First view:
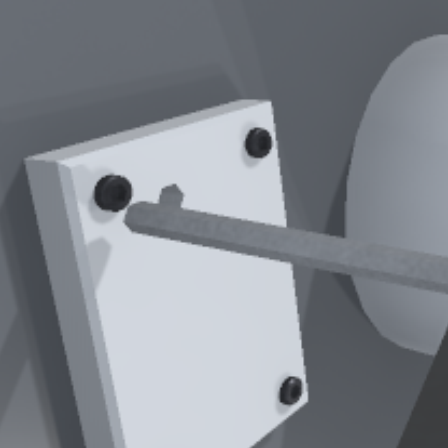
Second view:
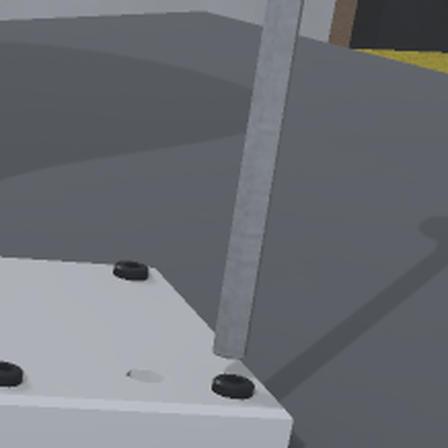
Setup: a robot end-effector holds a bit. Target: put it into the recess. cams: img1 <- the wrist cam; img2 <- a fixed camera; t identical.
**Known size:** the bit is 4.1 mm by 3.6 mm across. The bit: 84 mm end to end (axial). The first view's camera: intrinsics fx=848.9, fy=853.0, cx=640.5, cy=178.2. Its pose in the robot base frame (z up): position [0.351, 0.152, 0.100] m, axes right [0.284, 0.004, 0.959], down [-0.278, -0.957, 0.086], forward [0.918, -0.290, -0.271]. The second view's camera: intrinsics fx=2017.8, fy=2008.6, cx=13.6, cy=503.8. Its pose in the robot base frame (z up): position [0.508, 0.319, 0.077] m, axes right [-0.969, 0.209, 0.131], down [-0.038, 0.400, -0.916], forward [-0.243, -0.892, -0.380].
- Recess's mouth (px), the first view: (170, 199)
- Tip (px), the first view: (135, 216)
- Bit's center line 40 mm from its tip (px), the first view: (413, 268)
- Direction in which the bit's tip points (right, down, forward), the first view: [-0.96, -0.14, 0.25]
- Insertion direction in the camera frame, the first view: [-0.96, -0.09, 0.27]
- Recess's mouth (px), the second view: (145, 376)
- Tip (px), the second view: (229, 355)
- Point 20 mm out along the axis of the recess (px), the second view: (174, 203)
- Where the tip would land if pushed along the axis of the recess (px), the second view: (224, 383)
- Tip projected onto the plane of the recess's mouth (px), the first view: (114, 213)

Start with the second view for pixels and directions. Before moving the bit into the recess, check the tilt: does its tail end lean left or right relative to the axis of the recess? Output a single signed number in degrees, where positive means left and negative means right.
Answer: 1

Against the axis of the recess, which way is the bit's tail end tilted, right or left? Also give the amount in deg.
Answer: Left, 1°

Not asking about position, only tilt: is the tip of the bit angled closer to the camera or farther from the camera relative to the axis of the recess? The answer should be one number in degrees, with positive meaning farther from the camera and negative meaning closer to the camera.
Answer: -3

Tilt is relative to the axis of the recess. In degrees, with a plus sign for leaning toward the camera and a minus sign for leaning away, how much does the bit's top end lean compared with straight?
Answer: -3°

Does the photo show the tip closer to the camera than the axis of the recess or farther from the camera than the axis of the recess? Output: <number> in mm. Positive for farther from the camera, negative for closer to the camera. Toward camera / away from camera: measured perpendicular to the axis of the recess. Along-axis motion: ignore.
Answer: 2.1

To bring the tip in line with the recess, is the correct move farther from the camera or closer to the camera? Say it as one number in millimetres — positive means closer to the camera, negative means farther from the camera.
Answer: 2.1

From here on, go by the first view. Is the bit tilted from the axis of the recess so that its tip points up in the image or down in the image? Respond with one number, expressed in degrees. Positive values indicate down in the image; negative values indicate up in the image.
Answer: -3

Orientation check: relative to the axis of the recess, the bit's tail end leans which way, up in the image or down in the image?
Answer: Down

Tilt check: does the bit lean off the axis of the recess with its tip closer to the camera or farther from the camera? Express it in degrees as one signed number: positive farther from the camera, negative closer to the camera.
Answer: -1

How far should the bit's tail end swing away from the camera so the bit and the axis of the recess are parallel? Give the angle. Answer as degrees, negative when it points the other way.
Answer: -1
